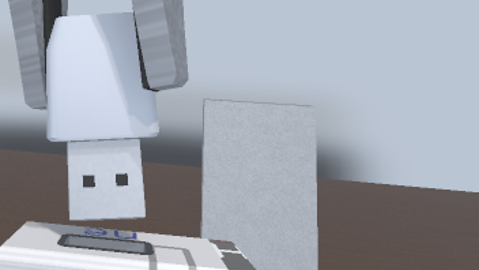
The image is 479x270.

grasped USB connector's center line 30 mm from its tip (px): (97, 36)

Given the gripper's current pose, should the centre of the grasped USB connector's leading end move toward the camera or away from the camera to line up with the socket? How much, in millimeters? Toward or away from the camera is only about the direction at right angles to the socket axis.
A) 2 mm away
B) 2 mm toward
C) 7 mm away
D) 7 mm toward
B

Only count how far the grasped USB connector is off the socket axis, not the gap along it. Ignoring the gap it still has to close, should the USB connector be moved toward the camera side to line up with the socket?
Yes

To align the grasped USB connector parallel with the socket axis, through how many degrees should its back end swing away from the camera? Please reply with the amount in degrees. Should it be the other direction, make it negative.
-2

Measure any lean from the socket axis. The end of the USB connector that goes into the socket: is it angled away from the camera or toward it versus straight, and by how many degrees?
Toward the camera, 2°
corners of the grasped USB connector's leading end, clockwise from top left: (72, 216), (144, 213), (146, 218), (69, 221)
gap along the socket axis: 3 mm
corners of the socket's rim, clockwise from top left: (68, 235), (145, 243), (146, 253), (63, 244)

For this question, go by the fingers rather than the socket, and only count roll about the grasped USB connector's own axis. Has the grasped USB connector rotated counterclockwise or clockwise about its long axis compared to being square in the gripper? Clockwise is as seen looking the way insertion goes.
counterclockwise
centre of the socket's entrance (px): (105, 244)
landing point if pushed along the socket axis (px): (106, 240)
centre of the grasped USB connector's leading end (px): (107, 217)
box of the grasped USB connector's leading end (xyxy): [69, 213, 146, 221]
